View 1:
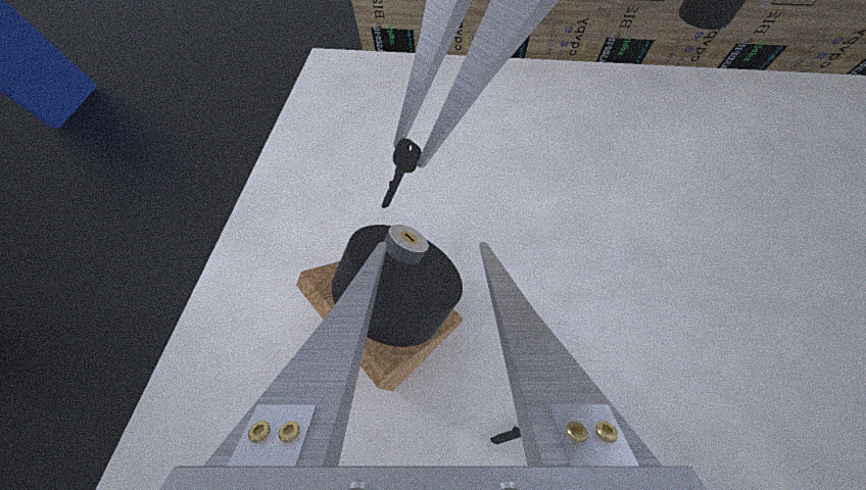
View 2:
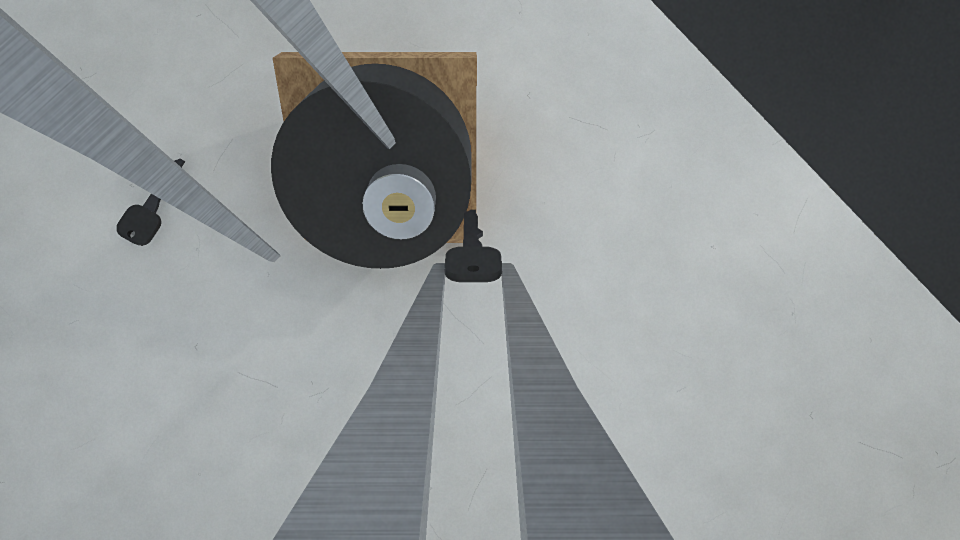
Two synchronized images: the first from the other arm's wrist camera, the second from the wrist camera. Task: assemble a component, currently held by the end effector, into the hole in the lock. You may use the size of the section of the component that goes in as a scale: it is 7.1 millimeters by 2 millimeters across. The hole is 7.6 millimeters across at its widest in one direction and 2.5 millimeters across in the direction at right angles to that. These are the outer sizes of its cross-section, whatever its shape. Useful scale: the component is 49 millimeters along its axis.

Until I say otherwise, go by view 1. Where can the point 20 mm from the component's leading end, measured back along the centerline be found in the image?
[394, 182]
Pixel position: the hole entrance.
[409, 237]
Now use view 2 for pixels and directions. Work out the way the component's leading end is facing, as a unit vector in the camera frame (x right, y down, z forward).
[0.00, -0.51, 0.86]
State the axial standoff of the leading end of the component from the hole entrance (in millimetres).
3
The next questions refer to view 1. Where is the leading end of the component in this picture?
[382, 207]
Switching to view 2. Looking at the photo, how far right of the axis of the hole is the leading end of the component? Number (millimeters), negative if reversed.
29
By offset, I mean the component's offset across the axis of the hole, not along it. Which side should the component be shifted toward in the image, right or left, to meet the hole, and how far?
Left, 29 mm
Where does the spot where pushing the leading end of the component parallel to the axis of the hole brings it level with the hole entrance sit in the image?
[473, 208]
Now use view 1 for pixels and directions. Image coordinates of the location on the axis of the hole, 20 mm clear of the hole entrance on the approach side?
[422, 213]
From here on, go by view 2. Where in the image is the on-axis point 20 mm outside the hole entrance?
[392, 231]
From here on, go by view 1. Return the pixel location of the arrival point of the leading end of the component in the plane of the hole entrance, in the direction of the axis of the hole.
[381, 210]
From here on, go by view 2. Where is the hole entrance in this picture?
[398, 208]
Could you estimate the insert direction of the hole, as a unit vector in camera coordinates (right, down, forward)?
[0.00, -0.51, 0.86]
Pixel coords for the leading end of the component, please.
[473, 211]
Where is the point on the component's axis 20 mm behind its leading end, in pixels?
[473, 235]
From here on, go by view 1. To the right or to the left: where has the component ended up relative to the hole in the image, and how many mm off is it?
To the left, 25 mm
